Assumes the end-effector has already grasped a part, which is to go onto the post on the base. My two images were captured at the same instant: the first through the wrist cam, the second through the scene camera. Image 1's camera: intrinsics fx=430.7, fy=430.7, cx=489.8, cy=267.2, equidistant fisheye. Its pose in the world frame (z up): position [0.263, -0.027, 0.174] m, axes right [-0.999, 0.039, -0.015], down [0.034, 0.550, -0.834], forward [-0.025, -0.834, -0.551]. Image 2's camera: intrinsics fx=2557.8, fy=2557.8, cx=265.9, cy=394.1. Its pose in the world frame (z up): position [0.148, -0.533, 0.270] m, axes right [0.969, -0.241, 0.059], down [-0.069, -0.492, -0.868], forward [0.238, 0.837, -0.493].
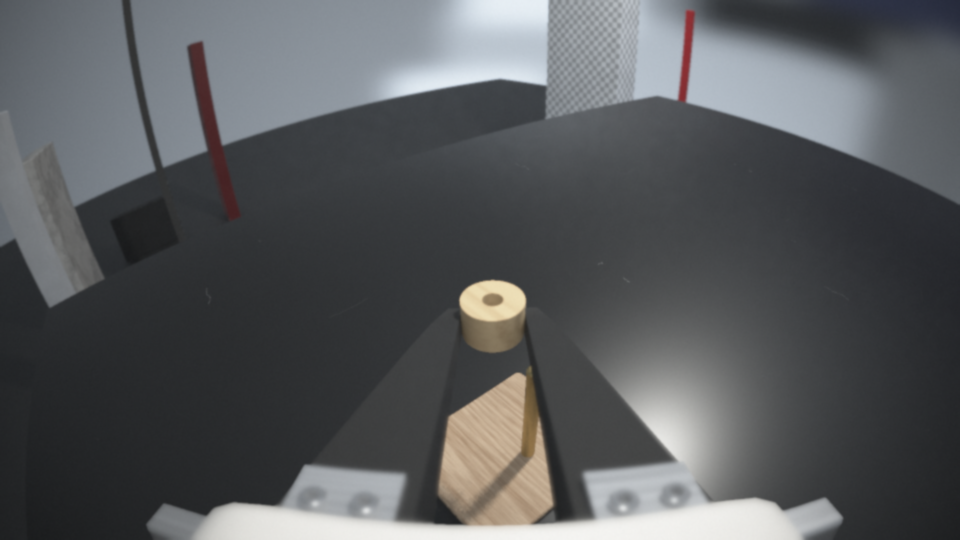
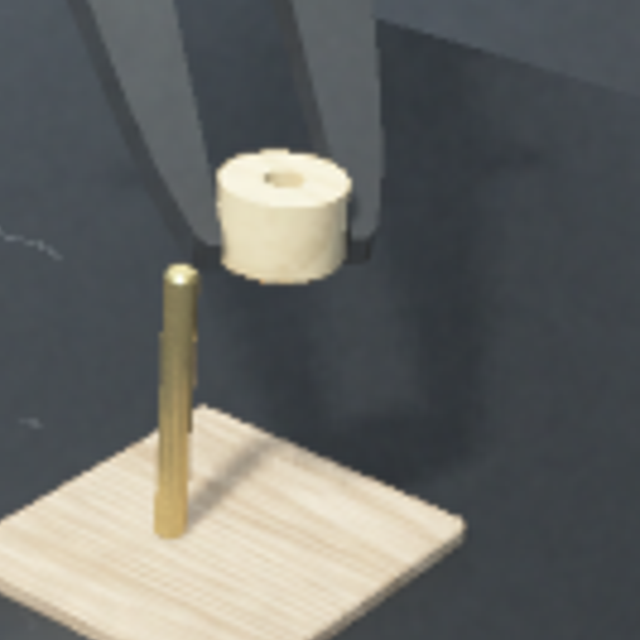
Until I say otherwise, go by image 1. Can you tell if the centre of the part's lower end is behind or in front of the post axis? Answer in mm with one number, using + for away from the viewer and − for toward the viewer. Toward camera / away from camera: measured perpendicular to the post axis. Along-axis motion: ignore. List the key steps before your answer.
Image 1: leading end at (493, 331), post at (535, 369)
Image 2: leading end at (279, 254), post at (182, 270)
Let g be the gap along the axis, d the offset away from image 1's camera, and s the offset to the right in image 1
s ≈ -15.5 mm
In image 1 it looks 12.7 mm out along the axis: 0.68 g + 0.73 d + 0.05 s = 12.7
In image 2 it looks 3.8 mm out along the axis: 0.89 g - 0.45 d - 0.06 s = 3.8
Solving: g = 8.5 mm, d = 10.5 mm
So: 10.5
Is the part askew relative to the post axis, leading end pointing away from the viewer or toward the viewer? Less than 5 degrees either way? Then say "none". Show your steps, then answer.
If it were straight, the part would be seen about 48° from end-on
It's seen about 48° from end-on
Its upper end leans 48 - 48 = 0°
So: none
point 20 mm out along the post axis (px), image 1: (538, 328)
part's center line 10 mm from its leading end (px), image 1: (492, 309)
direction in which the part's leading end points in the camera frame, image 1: [0.01, 0.83, 0.55]
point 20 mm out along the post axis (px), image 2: (187, 169)
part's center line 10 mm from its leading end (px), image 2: (282, 202)
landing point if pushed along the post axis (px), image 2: (276, 297)
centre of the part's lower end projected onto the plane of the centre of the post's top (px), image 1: (493, 347)
